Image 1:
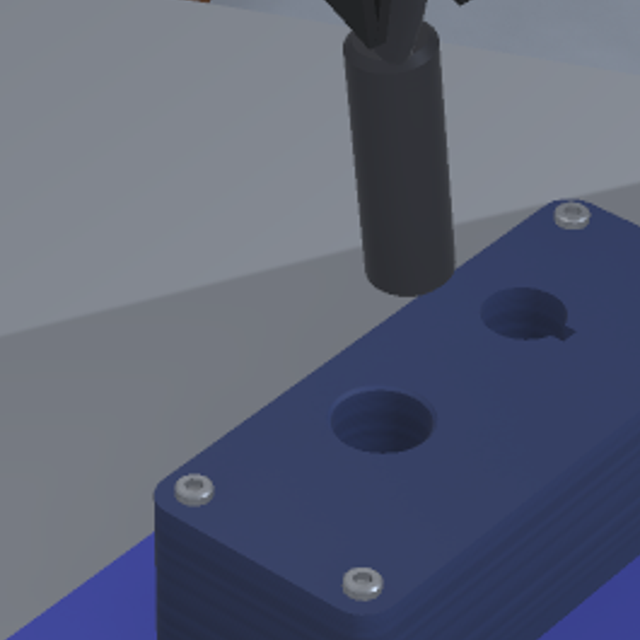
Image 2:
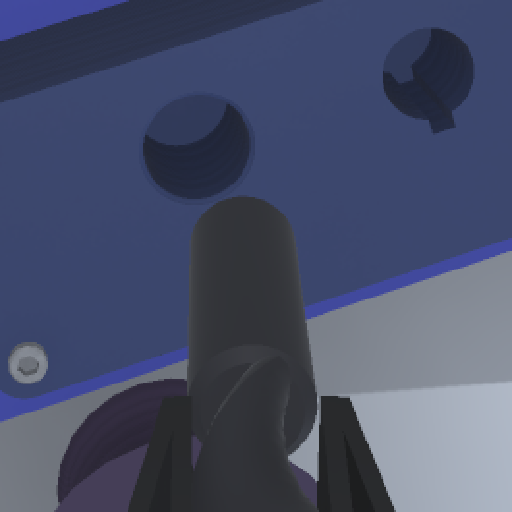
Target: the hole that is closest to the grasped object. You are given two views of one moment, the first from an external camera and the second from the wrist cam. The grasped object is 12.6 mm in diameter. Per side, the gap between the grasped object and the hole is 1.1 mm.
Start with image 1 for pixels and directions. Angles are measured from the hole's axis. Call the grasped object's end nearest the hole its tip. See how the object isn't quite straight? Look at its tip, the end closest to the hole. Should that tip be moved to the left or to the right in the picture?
Left

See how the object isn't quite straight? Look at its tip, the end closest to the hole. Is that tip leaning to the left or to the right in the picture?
Right

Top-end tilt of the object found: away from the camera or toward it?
The top end is tilted 5° toward the camera.

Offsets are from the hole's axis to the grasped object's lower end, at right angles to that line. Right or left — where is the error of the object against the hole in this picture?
Right

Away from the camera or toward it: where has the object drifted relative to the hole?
Toward it
